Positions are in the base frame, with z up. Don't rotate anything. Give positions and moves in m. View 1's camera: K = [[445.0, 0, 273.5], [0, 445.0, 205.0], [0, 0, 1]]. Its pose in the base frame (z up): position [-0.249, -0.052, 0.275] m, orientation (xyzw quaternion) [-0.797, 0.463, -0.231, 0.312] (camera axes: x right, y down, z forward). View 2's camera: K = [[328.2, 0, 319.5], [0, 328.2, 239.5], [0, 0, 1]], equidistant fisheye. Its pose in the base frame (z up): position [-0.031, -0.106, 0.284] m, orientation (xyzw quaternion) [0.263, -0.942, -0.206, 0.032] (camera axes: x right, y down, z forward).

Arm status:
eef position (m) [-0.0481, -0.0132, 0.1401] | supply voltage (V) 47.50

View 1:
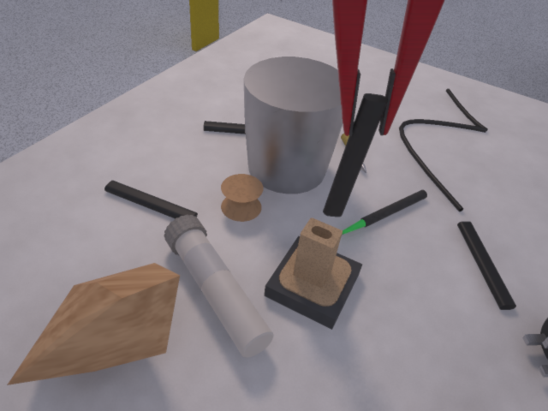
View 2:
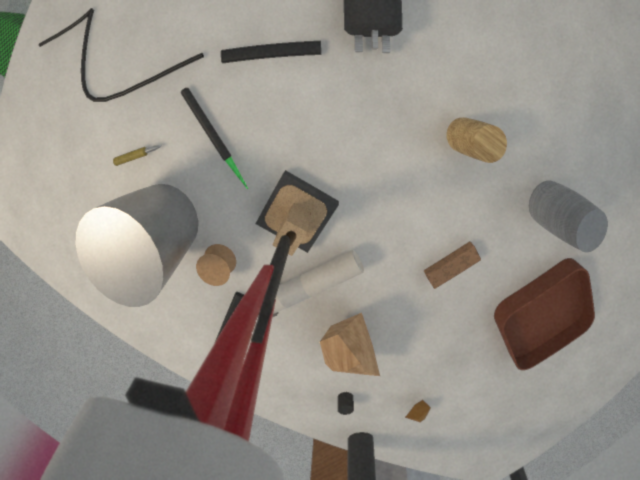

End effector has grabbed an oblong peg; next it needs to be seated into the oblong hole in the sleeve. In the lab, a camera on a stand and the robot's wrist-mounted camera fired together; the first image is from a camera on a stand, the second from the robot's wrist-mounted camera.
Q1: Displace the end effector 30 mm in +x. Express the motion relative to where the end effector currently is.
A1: [0.0300, 0.0000, 0.0000]
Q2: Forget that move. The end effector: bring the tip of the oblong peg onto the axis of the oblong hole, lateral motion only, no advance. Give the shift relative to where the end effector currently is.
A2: [-0.0026, 0.0034, 0.0000]
